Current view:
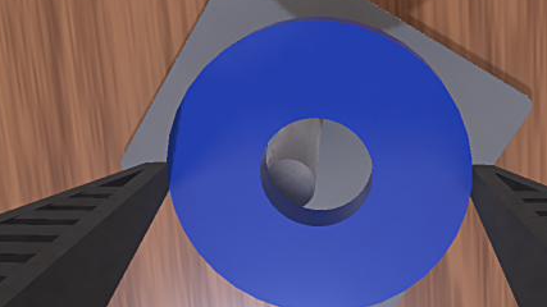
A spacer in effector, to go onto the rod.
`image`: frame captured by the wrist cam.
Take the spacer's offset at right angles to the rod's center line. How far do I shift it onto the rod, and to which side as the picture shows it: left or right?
5.0 mm to the left
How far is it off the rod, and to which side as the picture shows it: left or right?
5.0 mm to the right
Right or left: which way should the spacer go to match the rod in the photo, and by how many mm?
Left, 5.0 mm
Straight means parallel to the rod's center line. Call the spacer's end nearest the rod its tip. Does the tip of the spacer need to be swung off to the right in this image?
No.
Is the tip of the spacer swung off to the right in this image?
Yes.
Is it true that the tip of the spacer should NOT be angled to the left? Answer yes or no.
no
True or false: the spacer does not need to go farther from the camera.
False
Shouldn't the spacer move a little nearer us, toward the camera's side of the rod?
No
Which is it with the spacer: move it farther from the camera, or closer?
Move it farther from the camera, 6.8 mm.
